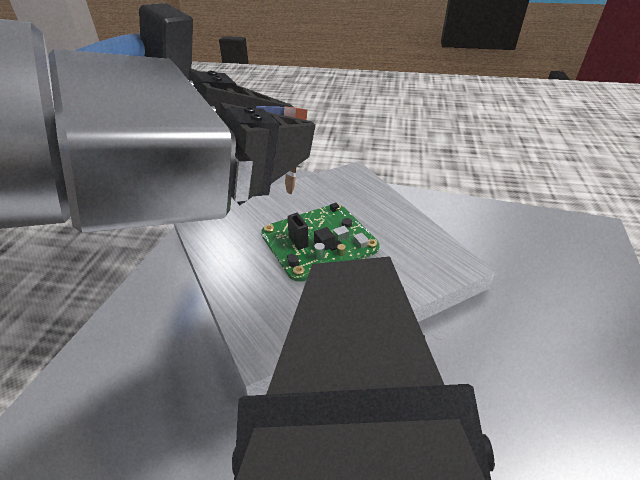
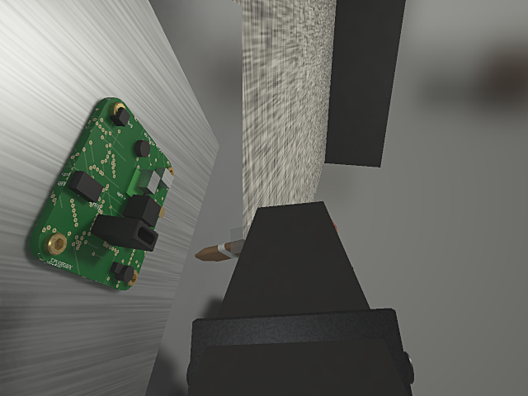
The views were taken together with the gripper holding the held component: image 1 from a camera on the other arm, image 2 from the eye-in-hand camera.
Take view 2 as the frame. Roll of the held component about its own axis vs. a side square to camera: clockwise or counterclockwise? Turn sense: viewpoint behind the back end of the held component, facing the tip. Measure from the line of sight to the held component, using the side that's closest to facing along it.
Clockwise
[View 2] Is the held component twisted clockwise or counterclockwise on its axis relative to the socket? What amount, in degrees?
0°
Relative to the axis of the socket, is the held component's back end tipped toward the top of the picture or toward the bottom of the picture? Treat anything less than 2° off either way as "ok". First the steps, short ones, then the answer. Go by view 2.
Tip at [199, 257]
10 mm back along its center line: [226, 251]
If it were straight, that would be at [228, 262]
The difference has a component of 10.0 px toward the top of the picture
At about 3.24 px/mm, that's 10.0 / 3.24 = 3.1 mm
Its back end leans asin(3.1 / 10) = 18° that way, so its tip points toward the bottom of the picture
Answer: Up
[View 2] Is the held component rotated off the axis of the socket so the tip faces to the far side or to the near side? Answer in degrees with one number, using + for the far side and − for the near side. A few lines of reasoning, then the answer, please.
Tip at [199, 257]
10 mm back along its center line: [226, 251]
If it were straight, that would be at [228, 262]
The difference has a component of 1.9 px to the near side
At about 1.0 px/mm, that's 1.9 / 1.0 = 1.9 mm
Its back end leans asin(1.9 / 10) = 11° that way, so its tip points to the far side
Answer: +11
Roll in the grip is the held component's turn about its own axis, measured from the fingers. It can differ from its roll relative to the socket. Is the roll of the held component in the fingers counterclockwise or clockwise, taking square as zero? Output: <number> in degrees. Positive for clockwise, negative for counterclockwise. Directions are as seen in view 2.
+2
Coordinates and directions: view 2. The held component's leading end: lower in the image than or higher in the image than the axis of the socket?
Lower
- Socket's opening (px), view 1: [297, 220]
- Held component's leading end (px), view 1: [289, 193]
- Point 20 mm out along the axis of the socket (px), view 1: [296, 191]
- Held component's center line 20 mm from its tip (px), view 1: [292, 156]
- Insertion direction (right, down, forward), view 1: [0.01, 0.76, 0.66]
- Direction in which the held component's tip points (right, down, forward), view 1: [-0.10, 0.93, 0.35]
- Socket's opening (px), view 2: [147, 236]
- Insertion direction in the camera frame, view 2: [-0.97, -0.10, 0.23]
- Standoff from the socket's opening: 20.4 mm
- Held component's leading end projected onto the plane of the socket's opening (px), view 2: [143, 249]
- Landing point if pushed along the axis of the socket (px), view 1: [290, 222]
